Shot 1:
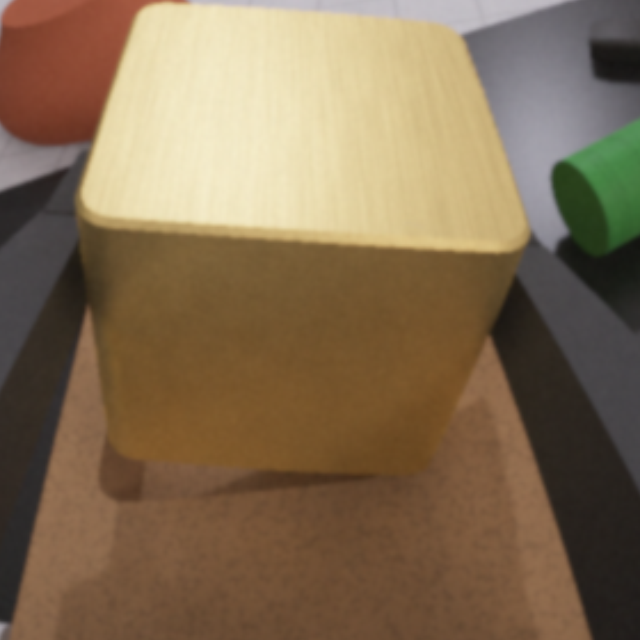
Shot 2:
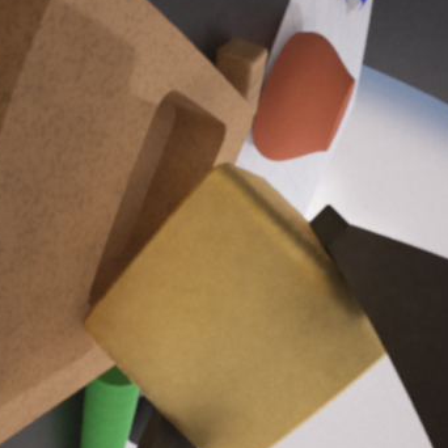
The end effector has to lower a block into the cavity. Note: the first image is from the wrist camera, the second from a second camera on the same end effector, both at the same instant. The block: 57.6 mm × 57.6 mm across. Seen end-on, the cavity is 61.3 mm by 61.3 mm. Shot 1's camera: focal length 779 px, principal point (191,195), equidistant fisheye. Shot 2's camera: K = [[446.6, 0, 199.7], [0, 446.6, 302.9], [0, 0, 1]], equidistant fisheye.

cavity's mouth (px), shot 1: (249,363)
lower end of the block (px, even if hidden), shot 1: (275,342)
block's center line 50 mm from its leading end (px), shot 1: (301,132)
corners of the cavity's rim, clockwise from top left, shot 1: (135,282), (383,235), (407,473), (92,503)
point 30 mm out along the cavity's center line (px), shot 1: (202,265)
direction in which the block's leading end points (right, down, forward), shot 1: [0.00, 0.76, 0.65]
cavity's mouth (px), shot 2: (167,203)
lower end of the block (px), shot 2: (181,242)
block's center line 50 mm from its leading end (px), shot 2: (300,364)
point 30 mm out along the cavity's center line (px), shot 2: (256,243)
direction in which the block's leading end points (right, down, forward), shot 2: [-0.70, -0.71, 0.08]
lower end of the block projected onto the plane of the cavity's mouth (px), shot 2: (152,228)
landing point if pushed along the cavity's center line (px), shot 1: (288,372)
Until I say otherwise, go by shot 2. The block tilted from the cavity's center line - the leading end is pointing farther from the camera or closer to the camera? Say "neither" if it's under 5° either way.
neither
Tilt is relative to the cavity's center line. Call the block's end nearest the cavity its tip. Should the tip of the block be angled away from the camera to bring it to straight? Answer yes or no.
yes
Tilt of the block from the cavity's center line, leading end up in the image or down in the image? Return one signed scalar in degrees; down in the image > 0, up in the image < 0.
-20
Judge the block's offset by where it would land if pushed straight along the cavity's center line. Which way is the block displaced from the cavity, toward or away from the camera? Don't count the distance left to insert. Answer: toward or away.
toward
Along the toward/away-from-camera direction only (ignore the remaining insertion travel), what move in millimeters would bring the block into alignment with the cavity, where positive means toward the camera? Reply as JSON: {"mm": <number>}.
{"mm": -2}
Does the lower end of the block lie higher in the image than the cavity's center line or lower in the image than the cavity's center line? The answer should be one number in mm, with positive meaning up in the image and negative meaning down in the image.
-9
